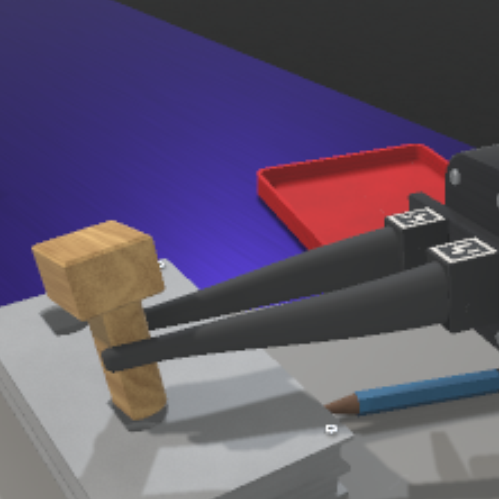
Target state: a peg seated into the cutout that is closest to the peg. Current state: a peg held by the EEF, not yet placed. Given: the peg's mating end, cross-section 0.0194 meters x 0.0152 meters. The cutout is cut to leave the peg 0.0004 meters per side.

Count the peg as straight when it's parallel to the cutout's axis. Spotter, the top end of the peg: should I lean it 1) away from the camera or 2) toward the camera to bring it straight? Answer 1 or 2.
2
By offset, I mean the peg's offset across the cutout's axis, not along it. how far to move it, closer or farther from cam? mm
farther, 2 mm
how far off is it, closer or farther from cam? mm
closer, 2 mm
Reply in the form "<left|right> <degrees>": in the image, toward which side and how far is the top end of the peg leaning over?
left 6.8
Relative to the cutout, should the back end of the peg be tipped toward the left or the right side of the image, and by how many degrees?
Toward the right side, 6.8 degrees
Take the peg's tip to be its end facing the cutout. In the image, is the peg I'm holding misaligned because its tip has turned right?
Yes
